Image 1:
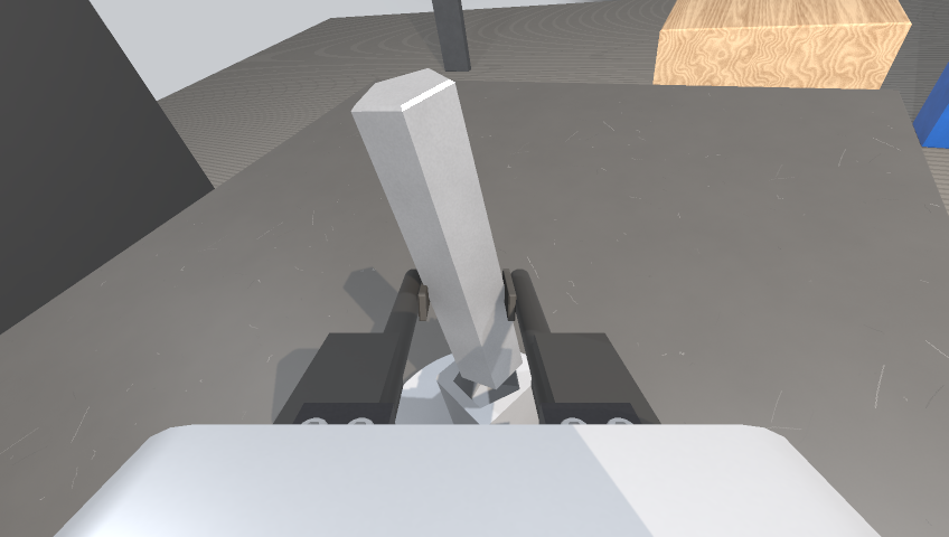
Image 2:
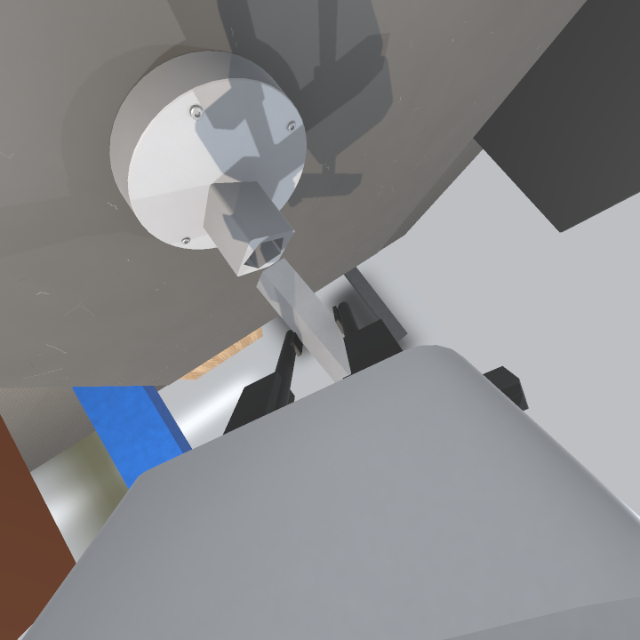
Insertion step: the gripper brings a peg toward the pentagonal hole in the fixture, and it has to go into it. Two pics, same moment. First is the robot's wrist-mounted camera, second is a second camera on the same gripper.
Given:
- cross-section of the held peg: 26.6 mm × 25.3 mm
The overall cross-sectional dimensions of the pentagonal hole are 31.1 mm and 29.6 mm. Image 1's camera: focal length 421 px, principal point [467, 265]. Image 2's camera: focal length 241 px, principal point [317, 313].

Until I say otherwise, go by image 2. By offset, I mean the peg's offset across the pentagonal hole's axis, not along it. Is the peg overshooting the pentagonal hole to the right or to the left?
left
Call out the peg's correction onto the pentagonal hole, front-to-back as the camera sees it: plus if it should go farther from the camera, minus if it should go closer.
+2 mm
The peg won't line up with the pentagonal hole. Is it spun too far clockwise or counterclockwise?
It's spun 20° too far counterclockwise.
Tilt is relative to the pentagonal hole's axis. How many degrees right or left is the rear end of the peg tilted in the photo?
4° right.
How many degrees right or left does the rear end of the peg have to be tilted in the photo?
4° left.
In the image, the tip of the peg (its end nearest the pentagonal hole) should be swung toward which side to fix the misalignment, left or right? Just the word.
right
